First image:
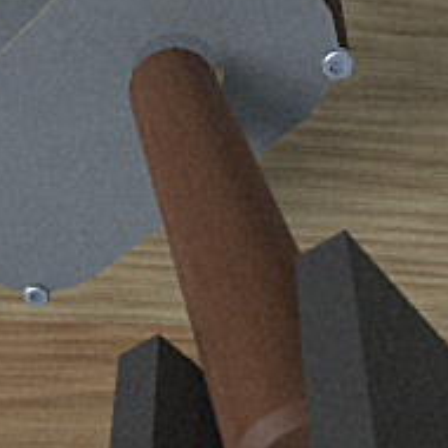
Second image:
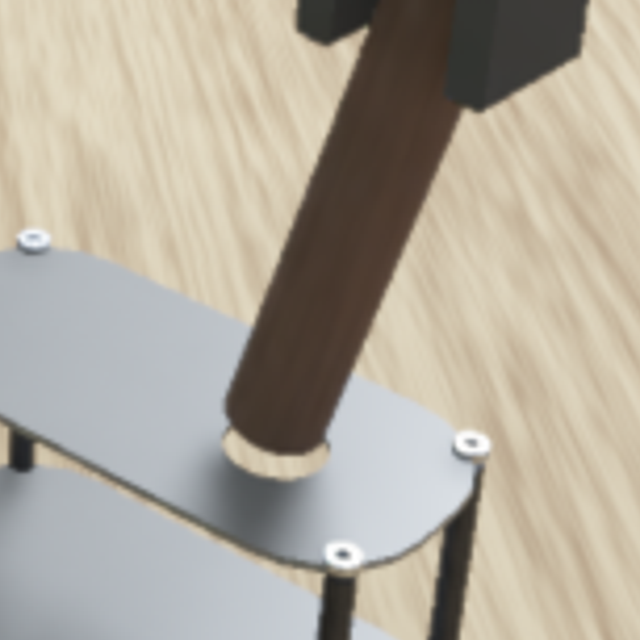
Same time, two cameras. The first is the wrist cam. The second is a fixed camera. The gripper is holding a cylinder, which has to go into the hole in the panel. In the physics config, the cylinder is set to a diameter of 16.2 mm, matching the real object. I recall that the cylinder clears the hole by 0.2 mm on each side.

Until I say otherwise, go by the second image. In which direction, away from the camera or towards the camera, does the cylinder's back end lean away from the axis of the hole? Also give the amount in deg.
Towards, 8.0°

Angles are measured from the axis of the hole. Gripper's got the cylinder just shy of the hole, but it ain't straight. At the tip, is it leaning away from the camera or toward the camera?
Away

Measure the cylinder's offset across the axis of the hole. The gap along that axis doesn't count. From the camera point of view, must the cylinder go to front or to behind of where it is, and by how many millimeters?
To front, 0.7 mm

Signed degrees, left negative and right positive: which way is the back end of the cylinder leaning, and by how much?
+11.7°

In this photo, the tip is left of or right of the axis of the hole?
Left

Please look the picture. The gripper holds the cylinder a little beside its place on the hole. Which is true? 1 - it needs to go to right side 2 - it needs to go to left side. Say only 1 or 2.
1
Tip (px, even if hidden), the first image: [172, 88]
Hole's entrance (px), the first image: [177, 74]
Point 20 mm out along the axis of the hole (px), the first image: [174, 139]
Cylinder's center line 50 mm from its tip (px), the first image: [225, 233]
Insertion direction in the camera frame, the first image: [0.00, -0.74, 0.67]
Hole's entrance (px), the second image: [276, 444]
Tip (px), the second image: [271, 424]
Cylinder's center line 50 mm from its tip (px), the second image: [369, 184]
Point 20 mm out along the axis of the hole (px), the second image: [287, 336]
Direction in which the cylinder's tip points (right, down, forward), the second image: [-0.18, 0.80, 0.58]
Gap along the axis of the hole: 3.2 mm
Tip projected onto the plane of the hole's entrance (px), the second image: [270, 441]
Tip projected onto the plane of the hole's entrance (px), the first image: [172, 78]
